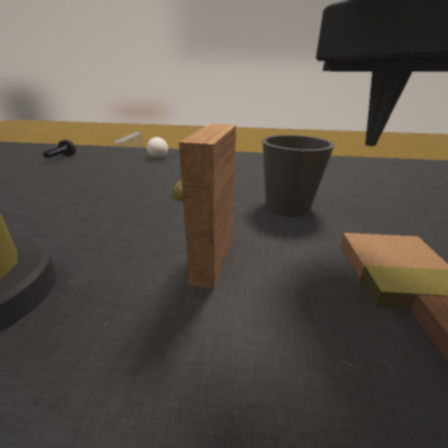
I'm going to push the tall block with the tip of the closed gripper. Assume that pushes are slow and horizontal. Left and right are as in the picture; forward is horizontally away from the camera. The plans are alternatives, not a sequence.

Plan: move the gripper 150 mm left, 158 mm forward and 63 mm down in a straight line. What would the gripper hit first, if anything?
The cup

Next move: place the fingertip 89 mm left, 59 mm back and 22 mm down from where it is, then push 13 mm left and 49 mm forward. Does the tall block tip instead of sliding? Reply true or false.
true

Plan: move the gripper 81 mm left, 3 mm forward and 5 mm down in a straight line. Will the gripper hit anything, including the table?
No

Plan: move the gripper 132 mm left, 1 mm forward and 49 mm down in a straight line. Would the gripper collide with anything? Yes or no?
Yes

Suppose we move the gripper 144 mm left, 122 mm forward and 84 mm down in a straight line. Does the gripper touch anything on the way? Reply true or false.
true
